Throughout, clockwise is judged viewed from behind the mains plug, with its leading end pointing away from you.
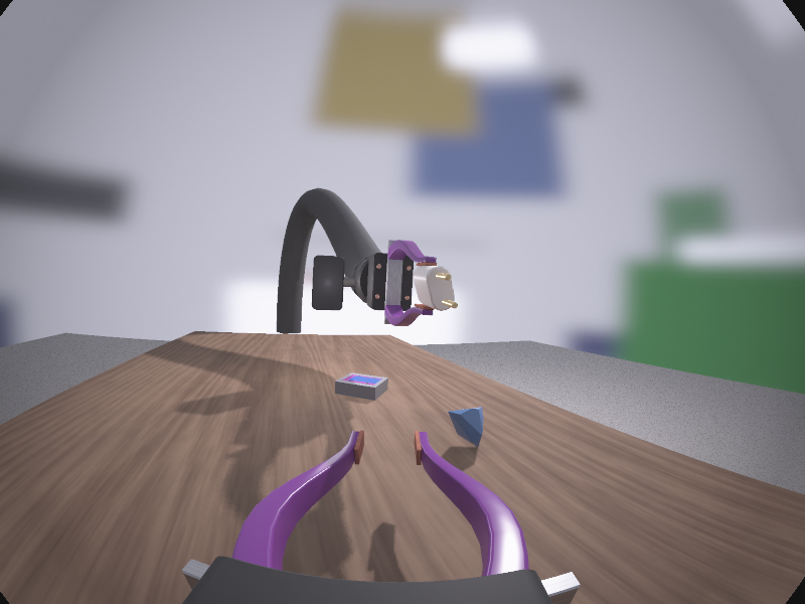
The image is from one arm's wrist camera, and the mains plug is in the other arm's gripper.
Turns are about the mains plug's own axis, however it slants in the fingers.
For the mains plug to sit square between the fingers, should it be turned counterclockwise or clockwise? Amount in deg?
counterclockwise, 19°
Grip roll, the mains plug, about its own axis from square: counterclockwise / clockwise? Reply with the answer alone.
clockwise
